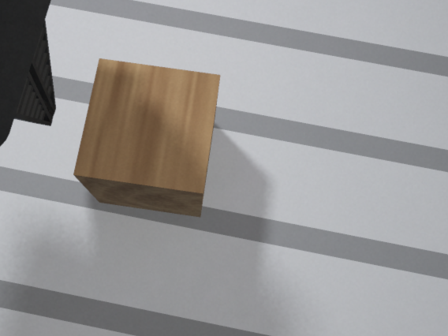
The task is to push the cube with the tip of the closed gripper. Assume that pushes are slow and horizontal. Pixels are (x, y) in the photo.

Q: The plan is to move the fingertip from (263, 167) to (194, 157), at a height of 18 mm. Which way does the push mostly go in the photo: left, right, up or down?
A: left

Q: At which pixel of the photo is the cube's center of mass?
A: (154, 144)

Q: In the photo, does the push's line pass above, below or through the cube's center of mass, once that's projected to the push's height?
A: Through it

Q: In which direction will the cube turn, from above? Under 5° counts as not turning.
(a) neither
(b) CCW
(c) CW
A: a
